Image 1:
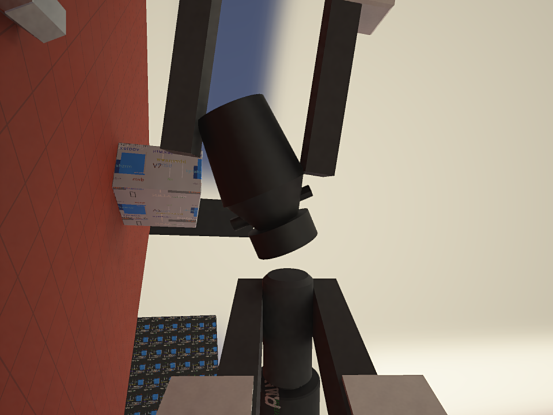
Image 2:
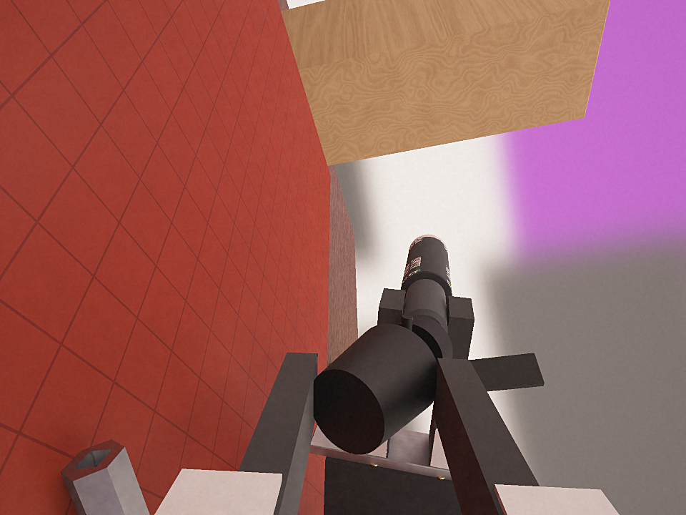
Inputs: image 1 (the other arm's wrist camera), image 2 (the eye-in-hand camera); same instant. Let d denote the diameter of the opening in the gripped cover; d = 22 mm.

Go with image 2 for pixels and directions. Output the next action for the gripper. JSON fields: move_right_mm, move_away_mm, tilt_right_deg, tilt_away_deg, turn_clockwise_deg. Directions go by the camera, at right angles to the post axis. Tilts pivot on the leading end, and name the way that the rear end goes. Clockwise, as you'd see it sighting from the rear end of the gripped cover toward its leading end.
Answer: {"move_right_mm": 0.1, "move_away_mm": -0.2, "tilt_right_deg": 23, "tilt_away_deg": 2, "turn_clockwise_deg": 0}
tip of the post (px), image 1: (287, 274)
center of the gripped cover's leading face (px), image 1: (287, 245)
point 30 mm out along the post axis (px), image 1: (288, 200)
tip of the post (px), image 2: (423, 332)
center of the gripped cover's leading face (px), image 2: (422, 345)
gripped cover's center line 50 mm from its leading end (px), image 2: (356, 402)
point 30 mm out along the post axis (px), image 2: (421, 367)
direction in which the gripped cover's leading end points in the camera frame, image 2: [0.56, -0.19, 0.80]
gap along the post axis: 12.2 mm
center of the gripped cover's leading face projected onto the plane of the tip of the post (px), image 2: (423, 332)
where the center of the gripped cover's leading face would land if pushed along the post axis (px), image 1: (287, 274)
